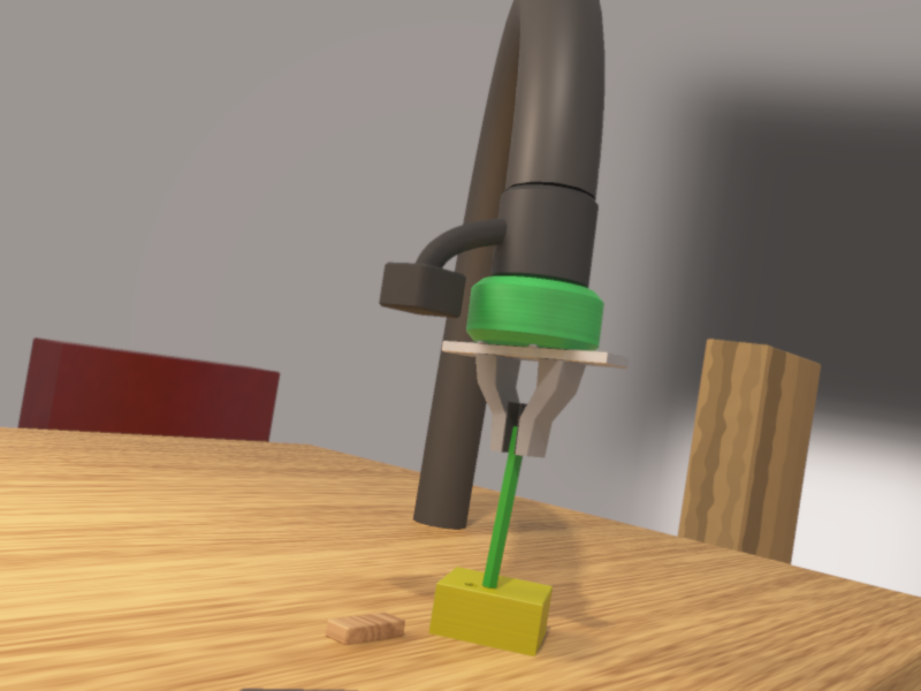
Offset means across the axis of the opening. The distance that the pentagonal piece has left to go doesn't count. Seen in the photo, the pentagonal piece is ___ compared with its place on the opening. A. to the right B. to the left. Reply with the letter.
A
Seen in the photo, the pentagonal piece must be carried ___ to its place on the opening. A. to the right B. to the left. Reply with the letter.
B
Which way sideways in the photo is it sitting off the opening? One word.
right
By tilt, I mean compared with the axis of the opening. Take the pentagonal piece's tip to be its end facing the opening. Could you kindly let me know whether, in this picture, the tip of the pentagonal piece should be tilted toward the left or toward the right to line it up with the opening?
The tip should be tilted toward the right.
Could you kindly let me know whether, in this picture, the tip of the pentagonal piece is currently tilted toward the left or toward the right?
The tip is tilted toward the left.
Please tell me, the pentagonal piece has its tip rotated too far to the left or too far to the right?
Too far to the left.
